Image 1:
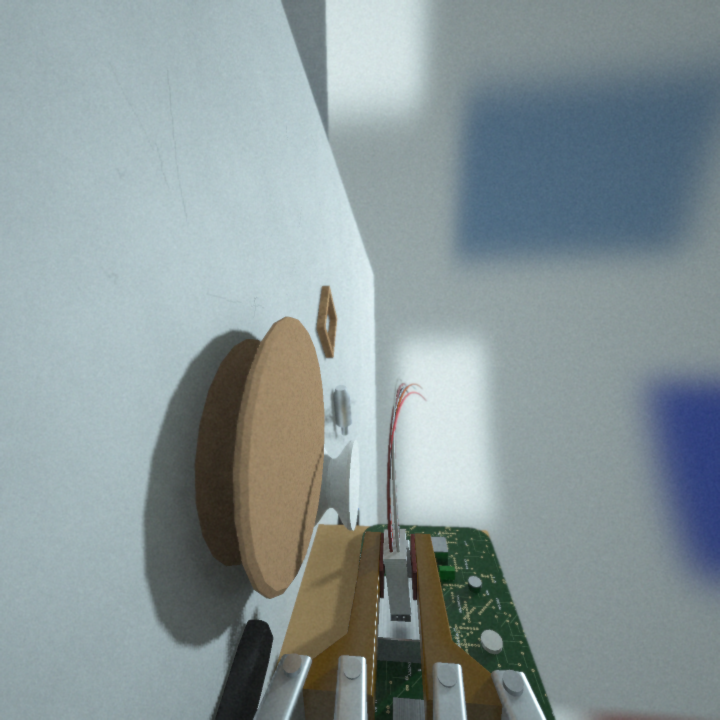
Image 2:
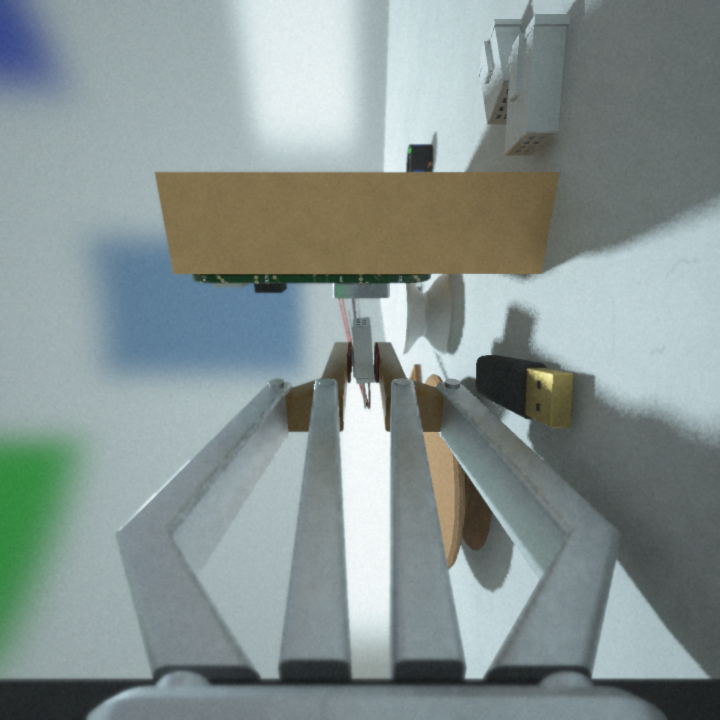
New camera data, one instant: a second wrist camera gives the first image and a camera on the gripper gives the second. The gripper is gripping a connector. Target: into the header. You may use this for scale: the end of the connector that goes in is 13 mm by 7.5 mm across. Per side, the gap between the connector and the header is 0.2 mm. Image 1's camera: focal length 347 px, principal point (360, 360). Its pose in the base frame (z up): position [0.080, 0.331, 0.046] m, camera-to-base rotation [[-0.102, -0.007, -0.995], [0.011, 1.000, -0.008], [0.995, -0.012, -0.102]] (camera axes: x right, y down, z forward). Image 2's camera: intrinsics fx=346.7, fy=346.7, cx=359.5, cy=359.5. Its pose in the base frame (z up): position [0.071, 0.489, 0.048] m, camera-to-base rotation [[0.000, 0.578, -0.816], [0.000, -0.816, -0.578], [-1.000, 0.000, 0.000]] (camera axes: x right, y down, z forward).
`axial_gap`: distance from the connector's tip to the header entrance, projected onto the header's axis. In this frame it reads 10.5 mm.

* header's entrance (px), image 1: (400, 605)
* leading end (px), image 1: (400, 598)
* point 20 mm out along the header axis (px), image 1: (399, 564)
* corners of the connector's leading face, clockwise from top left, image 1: (390, 584), (409, 584), (411, 615), (390, 615)
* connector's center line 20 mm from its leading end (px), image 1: (395, 553)
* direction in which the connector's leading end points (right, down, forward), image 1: [0.11, 0.97, 0.21]
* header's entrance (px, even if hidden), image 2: (361, 292)
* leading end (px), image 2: (361, 321)
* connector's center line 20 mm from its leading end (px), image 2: (364, 366)
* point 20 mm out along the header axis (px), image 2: (361, 339)
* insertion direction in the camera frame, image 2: [0.00, -0.94, -0.35]
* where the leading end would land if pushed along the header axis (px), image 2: (361, 295)
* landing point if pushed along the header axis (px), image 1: (400, 620)
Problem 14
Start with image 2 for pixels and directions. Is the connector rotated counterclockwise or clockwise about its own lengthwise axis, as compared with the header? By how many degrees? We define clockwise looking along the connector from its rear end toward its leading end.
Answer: 0 deg
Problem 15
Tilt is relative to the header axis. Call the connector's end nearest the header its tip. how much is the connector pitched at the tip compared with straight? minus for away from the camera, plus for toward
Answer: +2°
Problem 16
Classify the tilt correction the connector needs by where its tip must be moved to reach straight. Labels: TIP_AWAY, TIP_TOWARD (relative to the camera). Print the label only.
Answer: TIP_AWAY
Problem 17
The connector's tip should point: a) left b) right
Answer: b
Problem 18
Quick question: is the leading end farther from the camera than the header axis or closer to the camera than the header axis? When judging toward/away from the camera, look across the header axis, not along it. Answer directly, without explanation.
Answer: closer
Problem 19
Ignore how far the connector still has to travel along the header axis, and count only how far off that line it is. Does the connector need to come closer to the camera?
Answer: No.
